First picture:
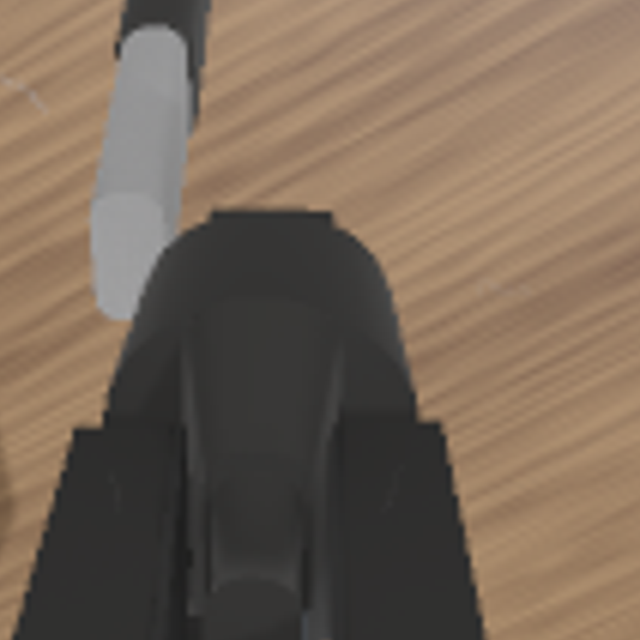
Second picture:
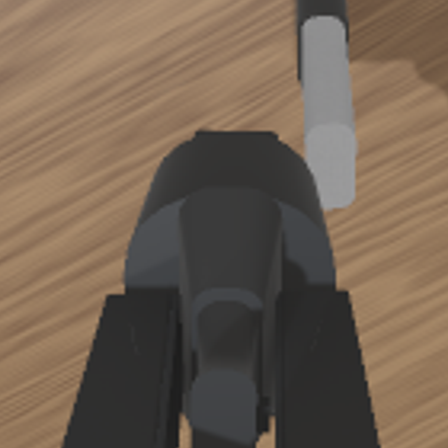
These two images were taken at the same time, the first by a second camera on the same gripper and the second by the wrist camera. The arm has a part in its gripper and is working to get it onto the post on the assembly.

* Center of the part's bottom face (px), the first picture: [270, 294]
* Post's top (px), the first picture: [129, 258]
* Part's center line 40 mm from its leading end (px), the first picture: [258, 558]
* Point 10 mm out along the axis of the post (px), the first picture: [121, 312]
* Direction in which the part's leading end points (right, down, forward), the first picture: [0.01, -0.48, 0.88]
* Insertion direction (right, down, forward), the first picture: [0.01, -0.48, 0.88]
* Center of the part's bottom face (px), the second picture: [235, 187]
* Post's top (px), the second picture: [331, 167]
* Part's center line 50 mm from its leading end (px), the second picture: [225, 413]
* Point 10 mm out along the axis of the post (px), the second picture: [333, 202]
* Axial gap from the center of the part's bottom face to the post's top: 6.3 mm
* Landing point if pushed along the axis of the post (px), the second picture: [236, 165]
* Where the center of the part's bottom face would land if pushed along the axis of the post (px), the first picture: [271, 260]
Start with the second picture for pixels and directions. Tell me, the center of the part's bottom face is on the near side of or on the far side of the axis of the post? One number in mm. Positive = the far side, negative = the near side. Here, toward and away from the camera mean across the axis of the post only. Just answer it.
-0.3
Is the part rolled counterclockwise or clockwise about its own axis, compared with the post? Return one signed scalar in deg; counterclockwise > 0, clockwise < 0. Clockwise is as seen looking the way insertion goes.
-2
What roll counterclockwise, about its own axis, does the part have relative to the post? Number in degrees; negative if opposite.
-2
